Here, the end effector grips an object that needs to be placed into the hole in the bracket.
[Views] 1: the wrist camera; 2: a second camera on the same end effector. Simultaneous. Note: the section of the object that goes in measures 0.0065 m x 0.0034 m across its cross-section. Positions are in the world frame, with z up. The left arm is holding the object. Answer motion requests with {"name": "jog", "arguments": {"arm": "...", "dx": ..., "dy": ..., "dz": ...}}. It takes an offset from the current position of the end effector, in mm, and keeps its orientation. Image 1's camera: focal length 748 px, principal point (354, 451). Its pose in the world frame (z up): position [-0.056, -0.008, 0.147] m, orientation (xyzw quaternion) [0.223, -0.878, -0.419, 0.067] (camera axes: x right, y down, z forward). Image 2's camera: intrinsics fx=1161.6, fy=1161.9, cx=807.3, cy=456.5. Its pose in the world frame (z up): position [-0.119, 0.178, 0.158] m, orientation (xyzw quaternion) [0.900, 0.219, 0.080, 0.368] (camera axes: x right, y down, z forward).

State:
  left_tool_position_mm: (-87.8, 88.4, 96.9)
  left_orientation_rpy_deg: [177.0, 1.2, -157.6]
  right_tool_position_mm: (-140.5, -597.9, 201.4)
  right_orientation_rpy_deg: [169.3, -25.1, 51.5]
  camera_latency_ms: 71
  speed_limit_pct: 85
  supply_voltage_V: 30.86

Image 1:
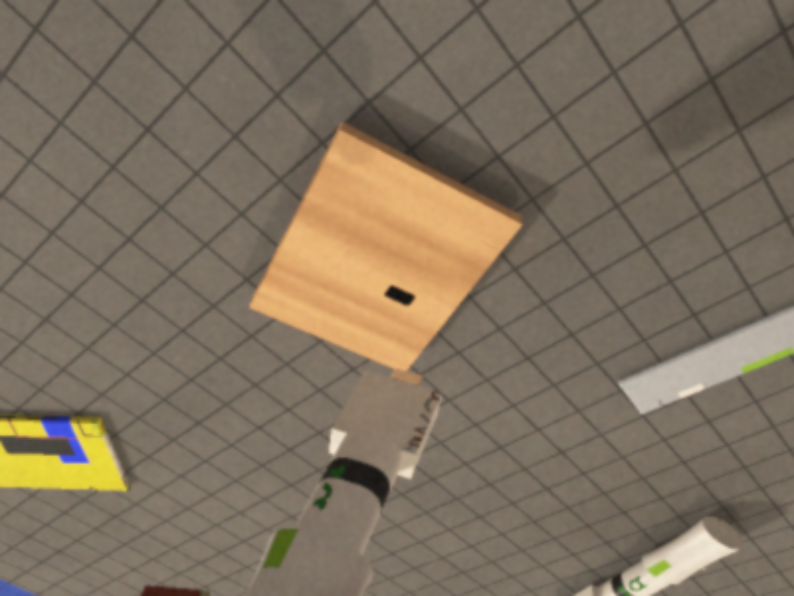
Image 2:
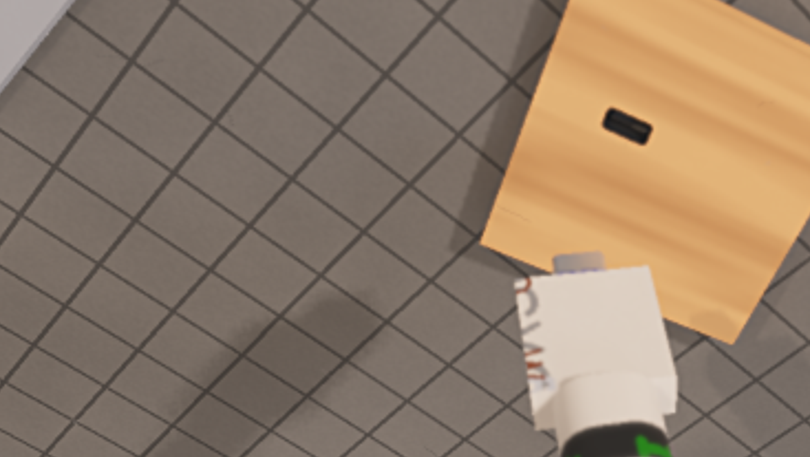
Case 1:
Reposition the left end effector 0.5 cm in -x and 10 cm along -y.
{"name": "jog", "arguments": {"arm": "left", "dx": -5.0, "dy": -100.0, "dz": 0.0}}

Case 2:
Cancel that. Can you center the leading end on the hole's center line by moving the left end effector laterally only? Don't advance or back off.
{"name": "jog", "arguments": {"arm": "left", "dx": 1.1, "dy": 3.5, "dz": 0.0}}
